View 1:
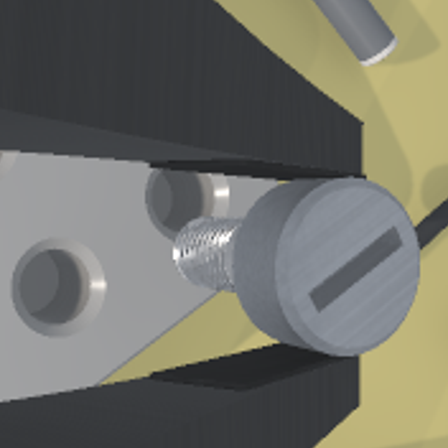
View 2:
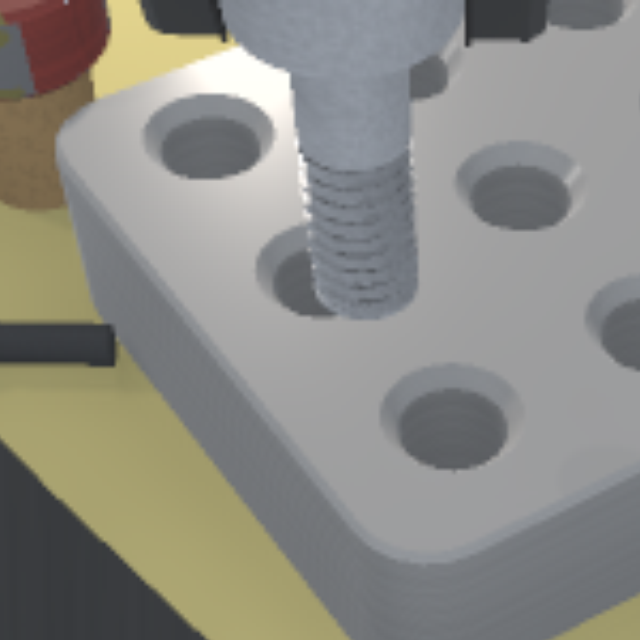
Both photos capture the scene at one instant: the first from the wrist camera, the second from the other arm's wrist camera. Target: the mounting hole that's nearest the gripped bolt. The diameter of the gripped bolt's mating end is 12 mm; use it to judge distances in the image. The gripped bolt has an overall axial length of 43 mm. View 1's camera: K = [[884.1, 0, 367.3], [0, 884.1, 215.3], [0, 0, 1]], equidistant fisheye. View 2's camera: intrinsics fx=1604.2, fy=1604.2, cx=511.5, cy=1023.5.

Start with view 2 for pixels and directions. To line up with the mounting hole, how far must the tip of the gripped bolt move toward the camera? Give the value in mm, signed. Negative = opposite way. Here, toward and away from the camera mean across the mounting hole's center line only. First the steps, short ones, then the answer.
View 2: tip at (366, 286), mounting hole at (452, 415)
View 1: tip at (204, 251), mounting hole at (188, 196)
Let g be the gap along the axis, d the offset away from view 2's camera, and s the offset to the right in view 2
s ≈ -9.3 mm
In view 2 it looks 13.4 mm out along the axis: 0.73 g + 0.69 d + 0.02 s = 13.4
In view 1 it looks 2.2 mm out along the axis: 0.43 g - 0.9 d + 0.02 s = 2.2
Solving: g = 14.5 mm, d = 4.3 mm
So: 4.3
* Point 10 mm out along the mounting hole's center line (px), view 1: (212, 195)
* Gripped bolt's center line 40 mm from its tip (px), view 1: (342, 266)
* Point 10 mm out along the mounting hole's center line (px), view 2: (452, 346)
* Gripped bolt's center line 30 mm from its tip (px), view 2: (344, 14)
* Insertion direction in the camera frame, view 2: [-0.03, 0.44, 0.90]
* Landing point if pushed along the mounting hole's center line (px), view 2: (373, 390)
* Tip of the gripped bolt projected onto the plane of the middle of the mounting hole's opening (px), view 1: (168, 248)

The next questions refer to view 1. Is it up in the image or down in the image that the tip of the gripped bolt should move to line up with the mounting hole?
Up
